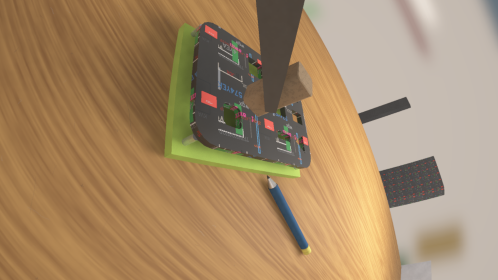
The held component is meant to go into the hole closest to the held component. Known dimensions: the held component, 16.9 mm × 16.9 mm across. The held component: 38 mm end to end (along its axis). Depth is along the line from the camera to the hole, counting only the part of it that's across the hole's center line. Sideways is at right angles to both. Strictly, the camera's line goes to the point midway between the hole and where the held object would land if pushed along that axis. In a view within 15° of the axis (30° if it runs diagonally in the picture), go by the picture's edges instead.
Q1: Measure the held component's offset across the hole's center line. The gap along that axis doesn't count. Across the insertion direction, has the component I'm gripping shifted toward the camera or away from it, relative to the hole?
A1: It has shifted toward the camera.
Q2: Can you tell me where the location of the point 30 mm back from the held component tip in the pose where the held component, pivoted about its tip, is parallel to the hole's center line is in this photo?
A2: x=292, y=81
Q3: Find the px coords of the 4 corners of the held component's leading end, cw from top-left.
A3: x=247, y=84, x=262, y=100, x=258, y=117, x=242, y=101
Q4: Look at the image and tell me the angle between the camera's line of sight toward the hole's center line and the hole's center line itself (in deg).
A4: 51 deg
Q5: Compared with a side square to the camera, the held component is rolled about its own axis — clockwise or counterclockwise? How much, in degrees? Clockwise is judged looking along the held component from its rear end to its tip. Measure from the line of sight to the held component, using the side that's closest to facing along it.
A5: Counterclockwise, 32 deg
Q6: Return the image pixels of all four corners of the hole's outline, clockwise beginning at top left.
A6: x=223, y=101, x=240, y=108, x=241, y=129, x=224, y=123
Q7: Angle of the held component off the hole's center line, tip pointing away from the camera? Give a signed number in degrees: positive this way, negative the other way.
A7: -1
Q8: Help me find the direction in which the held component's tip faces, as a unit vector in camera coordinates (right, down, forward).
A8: [-0.77, 0.25, 0.59]
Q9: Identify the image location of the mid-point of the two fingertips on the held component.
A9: x=273, y=97
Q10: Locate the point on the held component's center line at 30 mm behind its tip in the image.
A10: x=293, y=83
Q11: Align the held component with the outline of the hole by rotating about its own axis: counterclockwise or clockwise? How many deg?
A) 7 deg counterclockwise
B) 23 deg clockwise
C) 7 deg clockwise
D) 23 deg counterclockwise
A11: D
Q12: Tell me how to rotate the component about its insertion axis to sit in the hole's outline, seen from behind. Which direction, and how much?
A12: Counterclockwise, 23 degrees
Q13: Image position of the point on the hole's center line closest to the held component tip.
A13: x=258, y=103
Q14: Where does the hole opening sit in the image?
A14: x=232, y=115
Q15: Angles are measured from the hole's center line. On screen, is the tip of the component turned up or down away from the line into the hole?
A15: up
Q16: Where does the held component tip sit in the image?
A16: x=252, y=100
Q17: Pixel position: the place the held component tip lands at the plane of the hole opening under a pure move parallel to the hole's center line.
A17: x=227, y=113
